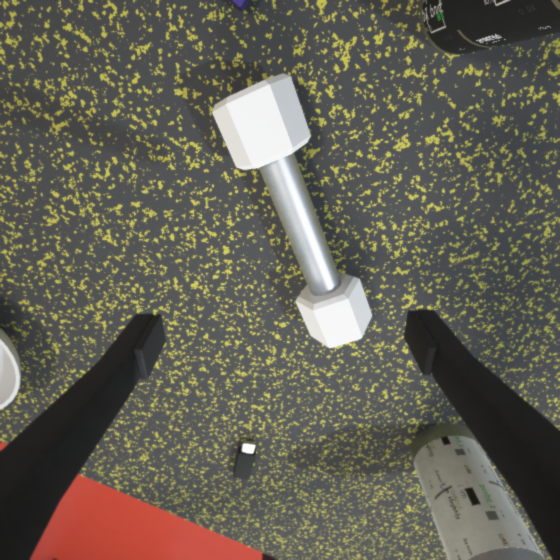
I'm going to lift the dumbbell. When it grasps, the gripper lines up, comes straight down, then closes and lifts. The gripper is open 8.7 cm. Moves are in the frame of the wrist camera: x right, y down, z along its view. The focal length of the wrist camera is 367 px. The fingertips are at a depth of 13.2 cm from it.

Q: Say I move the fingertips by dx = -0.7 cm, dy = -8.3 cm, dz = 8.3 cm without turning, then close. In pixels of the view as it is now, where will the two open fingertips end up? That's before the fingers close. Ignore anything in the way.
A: (196, 168) and (344, 165)

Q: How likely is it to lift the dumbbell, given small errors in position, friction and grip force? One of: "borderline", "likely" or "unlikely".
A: unlikely
